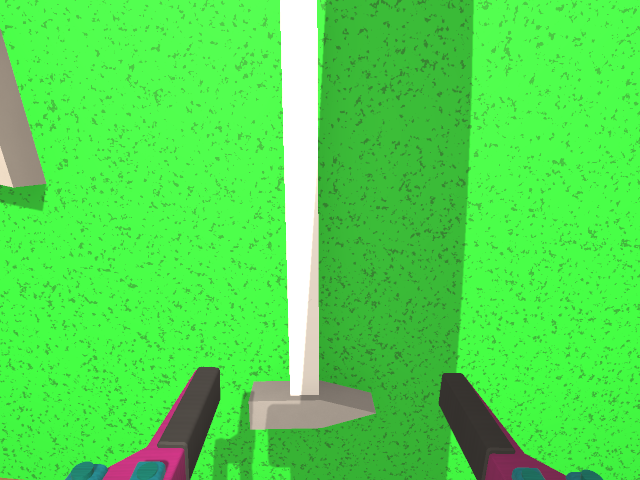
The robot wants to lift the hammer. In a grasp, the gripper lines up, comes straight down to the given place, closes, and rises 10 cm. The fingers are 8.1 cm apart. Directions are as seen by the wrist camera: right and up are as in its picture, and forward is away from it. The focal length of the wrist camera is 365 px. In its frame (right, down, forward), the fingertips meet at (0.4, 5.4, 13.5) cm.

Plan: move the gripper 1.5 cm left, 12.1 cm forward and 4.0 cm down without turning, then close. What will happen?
It's held firmly, and lifts cleanly.

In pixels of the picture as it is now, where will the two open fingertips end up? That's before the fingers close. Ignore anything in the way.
(246, 373) and (362, 375)

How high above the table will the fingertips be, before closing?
0.8 cm

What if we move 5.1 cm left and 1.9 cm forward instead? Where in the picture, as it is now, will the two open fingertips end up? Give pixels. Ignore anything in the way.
(111, 366) and (305, 371)

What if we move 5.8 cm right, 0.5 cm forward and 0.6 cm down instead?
(378, 394) and (587, 399)

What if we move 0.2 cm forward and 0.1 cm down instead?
(221, 385) and (438, 390)
